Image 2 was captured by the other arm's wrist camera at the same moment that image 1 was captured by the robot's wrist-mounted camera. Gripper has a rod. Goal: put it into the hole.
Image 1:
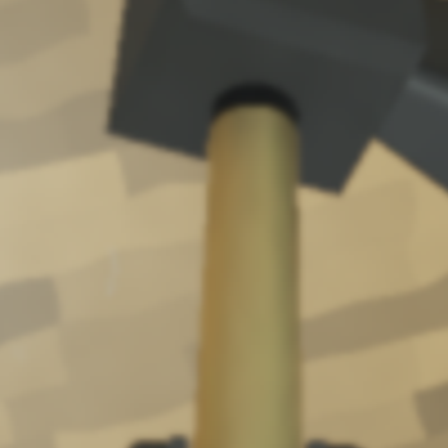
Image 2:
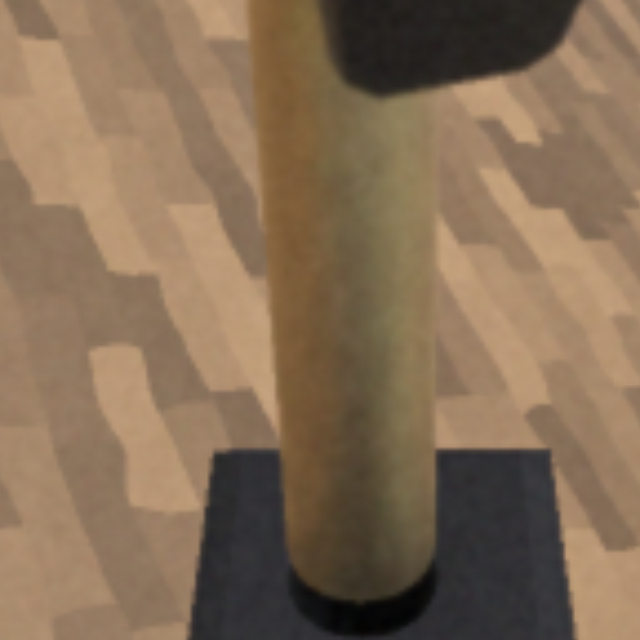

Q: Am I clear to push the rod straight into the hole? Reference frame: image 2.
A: Yes. It's lined up and straight, so push it straight in.
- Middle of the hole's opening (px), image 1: (254, 115)
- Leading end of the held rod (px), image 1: (253, 138)
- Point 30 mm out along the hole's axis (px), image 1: (248, 398)
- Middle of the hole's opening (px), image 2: (362, 575)
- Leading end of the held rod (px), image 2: (361, 540)
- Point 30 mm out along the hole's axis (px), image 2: (347, 139)
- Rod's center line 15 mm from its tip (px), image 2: (354, 339)
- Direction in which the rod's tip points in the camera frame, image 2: [0.03, 0.84, 0.55]
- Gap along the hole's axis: 3 mm
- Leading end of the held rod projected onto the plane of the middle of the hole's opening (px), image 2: (362, 575)
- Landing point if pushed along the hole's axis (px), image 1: (254, 115)
